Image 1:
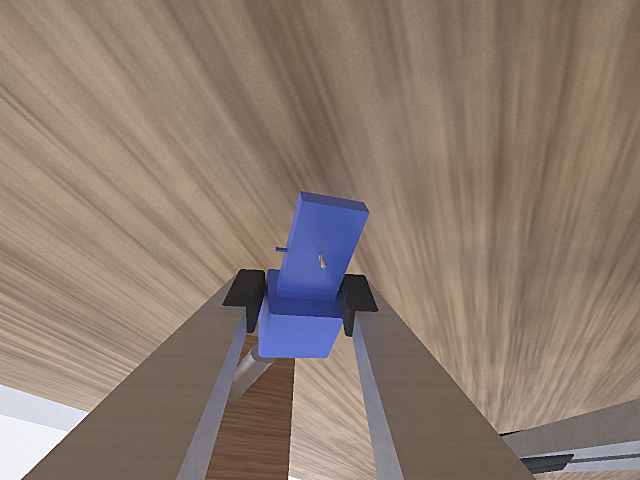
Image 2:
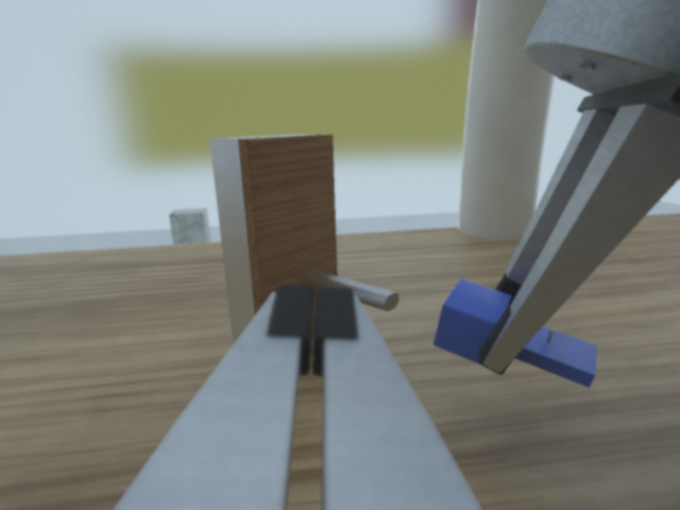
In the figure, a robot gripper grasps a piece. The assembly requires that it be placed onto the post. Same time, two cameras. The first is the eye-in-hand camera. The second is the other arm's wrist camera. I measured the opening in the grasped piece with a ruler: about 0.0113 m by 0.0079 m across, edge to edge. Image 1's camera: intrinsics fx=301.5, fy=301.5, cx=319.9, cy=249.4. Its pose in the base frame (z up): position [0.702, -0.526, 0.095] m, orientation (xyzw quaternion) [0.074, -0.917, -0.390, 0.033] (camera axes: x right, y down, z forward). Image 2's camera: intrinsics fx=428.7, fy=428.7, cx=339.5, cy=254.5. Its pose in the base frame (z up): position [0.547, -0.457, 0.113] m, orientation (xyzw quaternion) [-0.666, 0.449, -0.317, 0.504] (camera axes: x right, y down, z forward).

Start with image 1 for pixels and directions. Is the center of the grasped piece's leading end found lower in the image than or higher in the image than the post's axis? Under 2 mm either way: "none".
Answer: lower

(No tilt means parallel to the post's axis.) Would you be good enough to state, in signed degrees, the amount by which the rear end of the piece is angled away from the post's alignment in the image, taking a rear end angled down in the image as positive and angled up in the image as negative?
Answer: -11°

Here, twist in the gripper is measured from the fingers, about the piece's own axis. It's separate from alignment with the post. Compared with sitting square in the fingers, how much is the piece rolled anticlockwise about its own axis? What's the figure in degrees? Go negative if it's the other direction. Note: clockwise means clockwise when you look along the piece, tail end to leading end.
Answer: 9

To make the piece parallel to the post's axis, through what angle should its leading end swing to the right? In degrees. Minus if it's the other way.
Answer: -12

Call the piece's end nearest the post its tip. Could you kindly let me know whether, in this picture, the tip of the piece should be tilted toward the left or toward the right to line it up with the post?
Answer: The tip should be tilted toward the left.
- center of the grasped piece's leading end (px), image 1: (292, 333)
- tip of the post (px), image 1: (263, 353)
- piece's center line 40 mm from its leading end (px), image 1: (324, 234)
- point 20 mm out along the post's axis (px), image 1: (283, 330)
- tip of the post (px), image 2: (392, 301)
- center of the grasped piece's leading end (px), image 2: (447, 311)
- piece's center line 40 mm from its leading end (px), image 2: (562, 354)
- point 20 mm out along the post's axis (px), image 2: (435, 314)
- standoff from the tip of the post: 26 mm
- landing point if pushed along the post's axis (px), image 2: (390, 295)
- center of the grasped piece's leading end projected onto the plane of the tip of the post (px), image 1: (265, 362)
